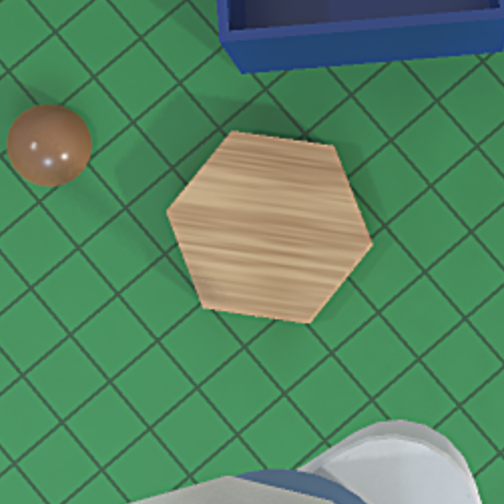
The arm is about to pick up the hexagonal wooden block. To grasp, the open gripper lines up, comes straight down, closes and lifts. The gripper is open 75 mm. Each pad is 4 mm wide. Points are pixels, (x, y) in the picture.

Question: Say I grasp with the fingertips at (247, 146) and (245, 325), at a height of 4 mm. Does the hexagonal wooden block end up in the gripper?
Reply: No.
